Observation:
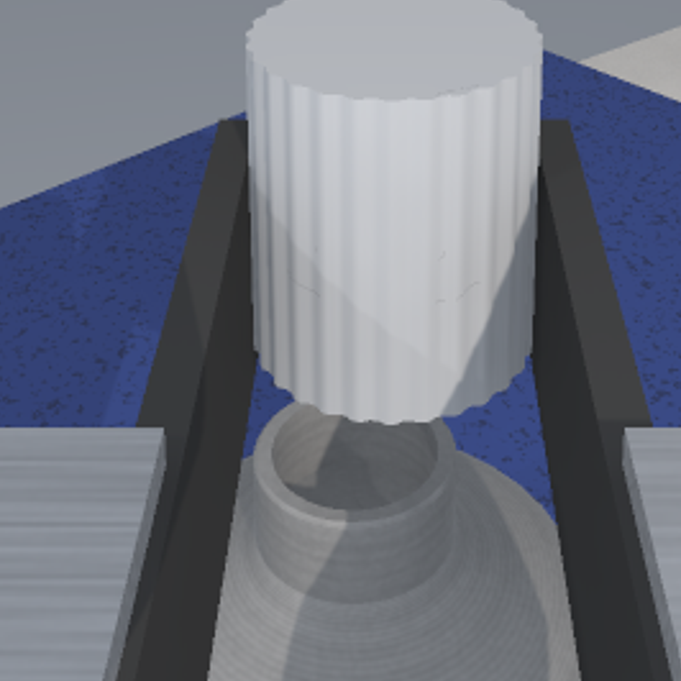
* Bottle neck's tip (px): [355, 448]
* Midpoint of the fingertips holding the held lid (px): [394, 225]
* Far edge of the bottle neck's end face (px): [356, 385]
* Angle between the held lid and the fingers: 90°
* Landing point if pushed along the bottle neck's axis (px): [393, 493]
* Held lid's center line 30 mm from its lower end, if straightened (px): [393, 50]
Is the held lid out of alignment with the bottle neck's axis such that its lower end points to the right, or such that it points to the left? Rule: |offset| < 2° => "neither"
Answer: neither
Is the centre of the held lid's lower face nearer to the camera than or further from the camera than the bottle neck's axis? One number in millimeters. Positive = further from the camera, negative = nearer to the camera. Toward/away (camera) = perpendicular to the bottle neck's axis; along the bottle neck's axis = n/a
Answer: -7
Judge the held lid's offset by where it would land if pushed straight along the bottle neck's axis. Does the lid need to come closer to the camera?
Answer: No.
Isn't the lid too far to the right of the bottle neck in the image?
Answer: Yes
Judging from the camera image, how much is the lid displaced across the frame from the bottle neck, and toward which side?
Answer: 4 mm toward the right
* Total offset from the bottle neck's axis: 8 mm
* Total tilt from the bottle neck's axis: 0°
